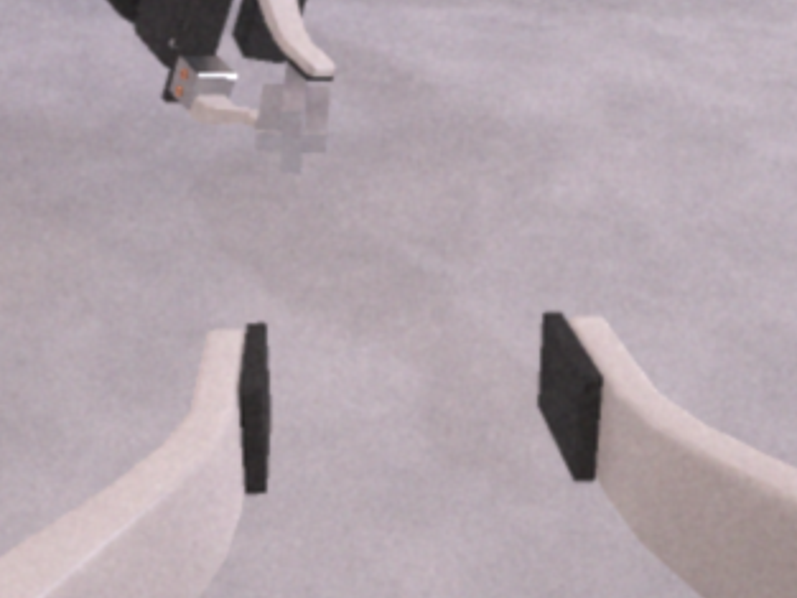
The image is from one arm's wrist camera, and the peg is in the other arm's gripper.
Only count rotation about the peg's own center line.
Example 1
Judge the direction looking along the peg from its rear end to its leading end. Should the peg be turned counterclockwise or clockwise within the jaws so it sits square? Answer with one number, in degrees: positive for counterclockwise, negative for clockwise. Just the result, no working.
18

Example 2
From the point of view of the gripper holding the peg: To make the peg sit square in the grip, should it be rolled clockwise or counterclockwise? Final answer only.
Counterclockwise
